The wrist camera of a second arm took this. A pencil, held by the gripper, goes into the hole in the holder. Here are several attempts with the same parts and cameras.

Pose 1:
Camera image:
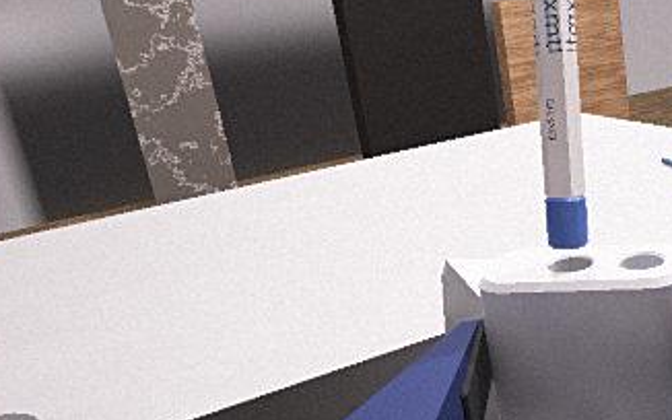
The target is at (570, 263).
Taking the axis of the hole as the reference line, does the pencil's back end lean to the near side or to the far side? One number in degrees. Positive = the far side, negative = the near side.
9
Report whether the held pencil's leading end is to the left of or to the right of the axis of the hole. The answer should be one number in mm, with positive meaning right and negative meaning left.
0.0
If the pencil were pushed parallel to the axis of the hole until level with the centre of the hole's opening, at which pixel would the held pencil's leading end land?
(570, 262)

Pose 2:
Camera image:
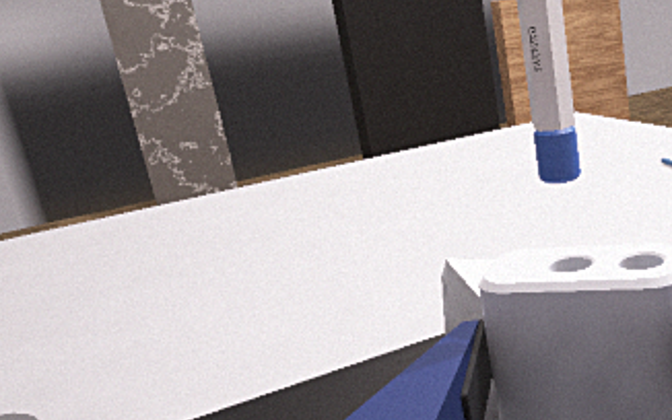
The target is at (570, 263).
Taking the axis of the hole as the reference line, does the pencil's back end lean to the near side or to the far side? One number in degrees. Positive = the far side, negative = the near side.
0
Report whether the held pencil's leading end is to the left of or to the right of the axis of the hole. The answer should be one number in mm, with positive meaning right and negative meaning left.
0.0
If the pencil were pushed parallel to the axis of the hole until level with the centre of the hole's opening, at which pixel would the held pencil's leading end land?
(570, 263)

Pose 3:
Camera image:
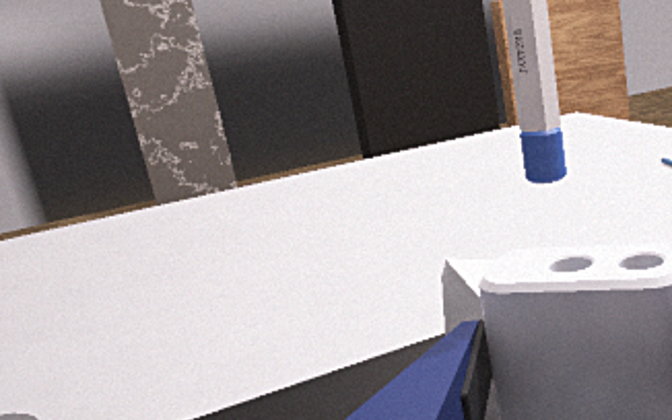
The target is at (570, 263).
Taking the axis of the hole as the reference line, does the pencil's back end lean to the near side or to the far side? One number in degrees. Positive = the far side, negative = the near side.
0
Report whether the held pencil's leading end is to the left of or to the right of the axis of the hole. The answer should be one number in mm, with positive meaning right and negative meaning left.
-3.4
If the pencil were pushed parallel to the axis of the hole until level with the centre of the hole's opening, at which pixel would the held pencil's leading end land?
(556, 260)

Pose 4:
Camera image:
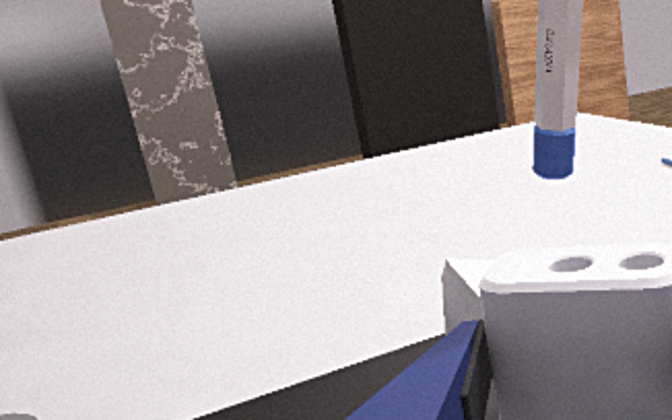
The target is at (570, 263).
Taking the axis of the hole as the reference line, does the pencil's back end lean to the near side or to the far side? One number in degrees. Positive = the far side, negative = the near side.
-9
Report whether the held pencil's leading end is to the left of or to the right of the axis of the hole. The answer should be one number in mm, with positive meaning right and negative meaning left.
-1.7
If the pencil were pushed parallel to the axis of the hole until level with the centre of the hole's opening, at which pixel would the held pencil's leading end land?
(562, 256)

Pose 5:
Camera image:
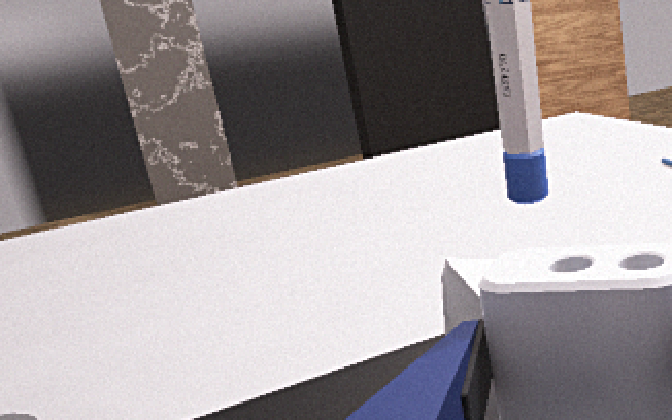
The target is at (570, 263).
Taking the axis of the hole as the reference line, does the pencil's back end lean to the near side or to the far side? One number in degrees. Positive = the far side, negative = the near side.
-6
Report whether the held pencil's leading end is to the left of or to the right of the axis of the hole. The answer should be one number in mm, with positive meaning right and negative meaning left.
-8.3
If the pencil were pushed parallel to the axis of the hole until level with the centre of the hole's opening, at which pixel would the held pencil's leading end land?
(537, 263)

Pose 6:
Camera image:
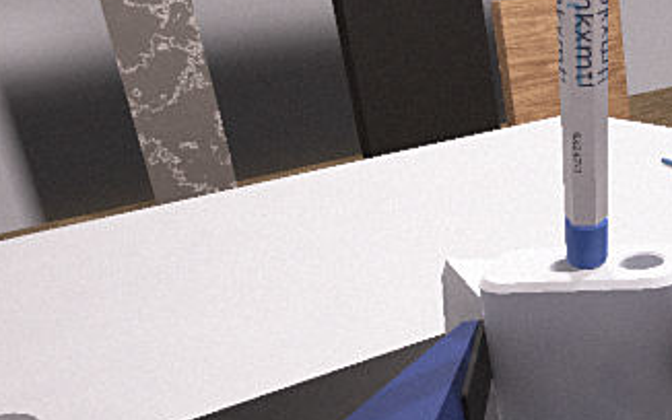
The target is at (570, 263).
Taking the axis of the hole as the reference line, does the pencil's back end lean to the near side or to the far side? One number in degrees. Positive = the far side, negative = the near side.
-15
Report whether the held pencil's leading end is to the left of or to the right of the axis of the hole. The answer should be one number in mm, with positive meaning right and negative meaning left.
4.2
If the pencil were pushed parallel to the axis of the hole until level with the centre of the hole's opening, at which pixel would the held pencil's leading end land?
(587, 264)

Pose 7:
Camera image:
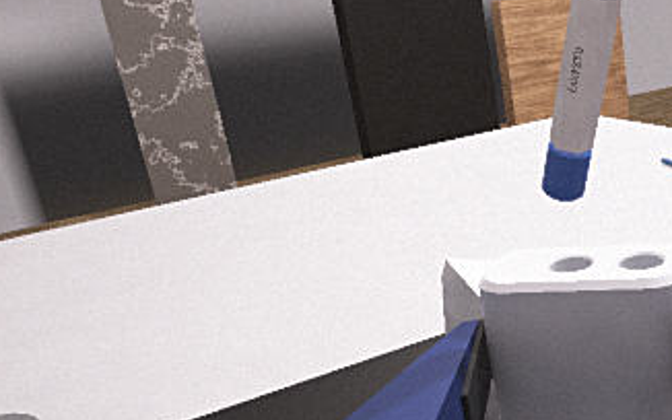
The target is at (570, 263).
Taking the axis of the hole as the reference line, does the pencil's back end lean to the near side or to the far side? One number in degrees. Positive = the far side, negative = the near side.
-14
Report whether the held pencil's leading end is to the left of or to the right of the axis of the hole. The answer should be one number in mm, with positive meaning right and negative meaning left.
0.0
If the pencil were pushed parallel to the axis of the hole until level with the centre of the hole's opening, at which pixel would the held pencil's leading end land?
(571, 271)

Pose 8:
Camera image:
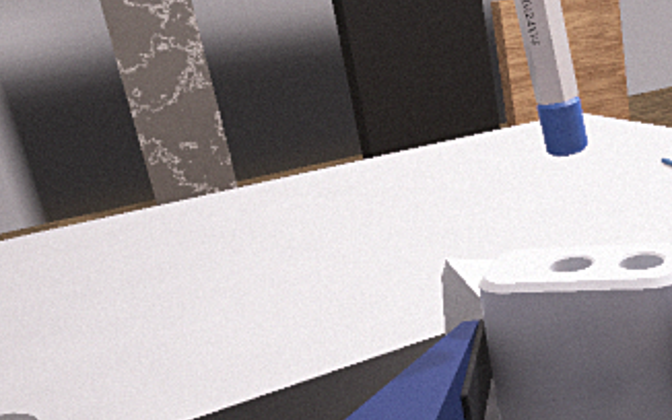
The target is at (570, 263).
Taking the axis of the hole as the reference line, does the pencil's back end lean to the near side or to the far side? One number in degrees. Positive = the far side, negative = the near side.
-4
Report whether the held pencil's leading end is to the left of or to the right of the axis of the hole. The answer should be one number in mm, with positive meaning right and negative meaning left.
2.7
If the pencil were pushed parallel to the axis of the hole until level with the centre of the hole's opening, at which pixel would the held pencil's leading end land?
(581, 261)
